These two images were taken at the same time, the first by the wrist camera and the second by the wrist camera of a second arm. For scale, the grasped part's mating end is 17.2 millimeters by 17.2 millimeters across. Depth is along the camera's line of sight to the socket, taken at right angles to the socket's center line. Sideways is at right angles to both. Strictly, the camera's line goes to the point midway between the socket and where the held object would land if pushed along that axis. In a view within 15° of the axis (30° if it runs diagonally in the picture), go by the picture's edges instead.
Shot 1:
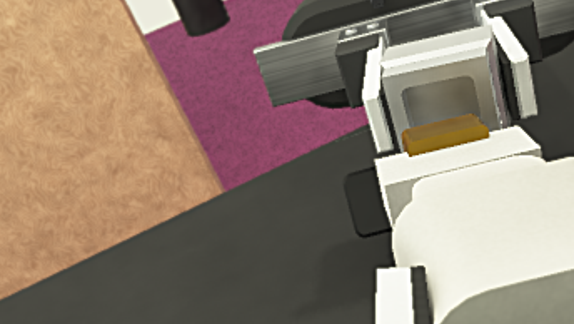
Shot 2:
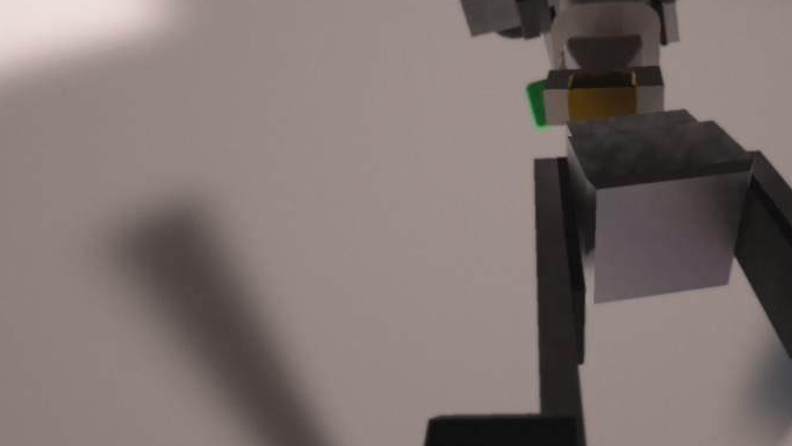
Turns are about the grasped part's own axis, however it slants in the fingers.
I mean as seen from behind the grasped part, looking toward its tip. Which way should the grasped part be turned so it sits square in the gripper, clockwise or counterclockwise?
Clockwise
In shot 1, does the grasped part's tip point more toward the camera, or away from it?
Away
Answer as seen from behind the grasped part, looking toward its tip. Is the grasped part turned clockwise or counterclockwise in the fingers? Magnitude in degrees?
Counterclockwise, 8°
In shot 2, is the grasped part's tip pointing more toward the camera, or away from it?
Toward
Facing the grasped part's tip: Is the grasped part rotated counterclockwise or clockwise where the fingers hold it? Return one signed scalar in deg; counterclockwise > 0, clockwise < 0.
-8
